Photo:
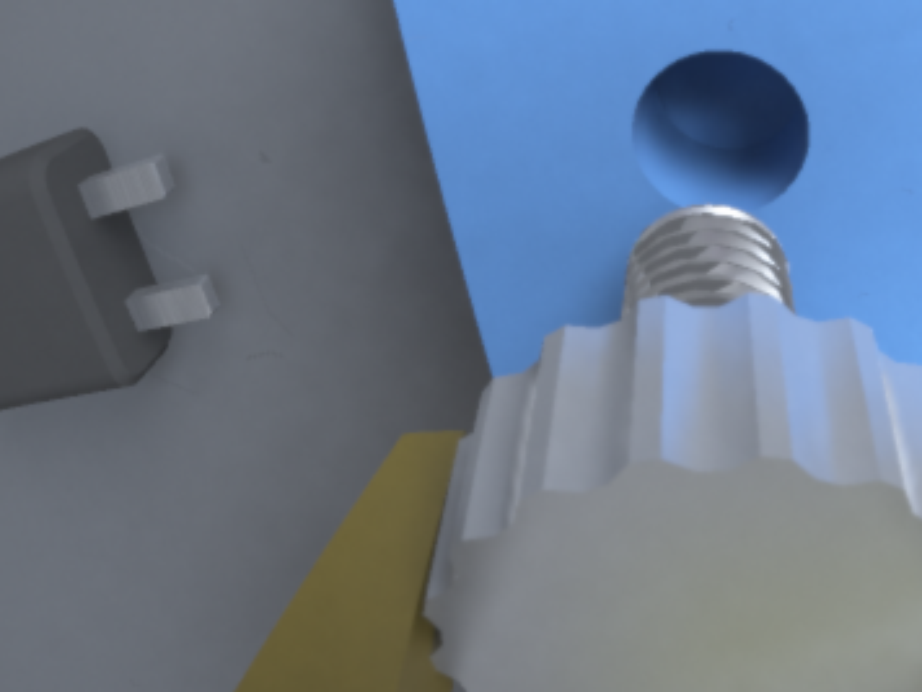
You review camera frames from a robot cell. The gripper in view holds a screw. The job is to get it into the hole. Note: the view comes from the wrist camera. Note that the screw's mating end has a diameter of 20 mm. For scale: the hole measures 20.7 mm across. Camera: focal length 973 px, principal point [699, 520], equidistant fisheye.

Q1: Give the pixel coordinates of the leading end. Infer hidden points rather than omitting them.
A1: [706, 269]
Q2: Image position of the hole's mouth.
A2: [720, 135]
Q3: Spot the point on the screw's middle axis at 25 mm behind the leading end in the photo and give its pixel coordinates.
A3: [710, 409]
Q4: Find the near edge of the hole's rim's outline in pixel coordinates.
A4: [733, 51]
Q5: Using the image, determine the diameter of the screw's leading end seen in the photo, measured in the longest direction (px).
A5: 149
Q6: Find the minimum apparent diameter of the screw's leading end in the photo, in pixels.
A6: 121
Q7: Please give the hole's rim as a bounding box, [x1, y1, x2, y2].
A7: [631, 50, 809, 215]
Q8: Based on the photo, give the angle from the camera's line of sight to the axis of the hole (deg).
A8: 18
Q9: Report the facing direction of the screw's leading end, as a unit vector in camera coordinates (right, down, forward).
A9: [-0.01, -0.76, 0.65]
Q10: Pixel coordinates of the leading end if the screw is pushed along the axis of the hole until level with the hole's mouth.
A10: [708, 259]
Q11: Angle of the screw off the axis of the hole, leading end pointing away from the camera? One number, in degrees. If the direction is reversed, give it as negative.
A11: -9
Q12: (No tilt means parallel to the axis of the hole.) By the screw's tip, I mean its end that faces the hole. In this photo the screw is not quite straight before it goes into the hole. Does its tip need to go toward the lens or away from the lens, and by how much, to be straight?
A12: Away from the lens, 9°
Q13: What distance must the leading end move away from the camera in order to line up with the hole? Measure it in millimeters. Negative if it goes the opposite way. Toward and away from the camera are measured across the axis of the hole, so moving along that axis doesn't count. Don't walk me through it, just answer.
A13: -16.3
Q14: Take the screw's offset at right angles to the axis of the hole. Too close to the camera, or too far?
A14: Too far.
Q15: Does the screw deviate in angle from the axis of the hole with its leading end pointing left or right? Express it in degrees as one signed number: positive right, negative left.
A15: -6
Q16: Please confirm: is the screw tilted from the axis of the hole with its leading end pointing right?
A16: no
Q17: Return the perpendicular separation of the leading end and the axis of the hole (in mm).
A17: 16.3
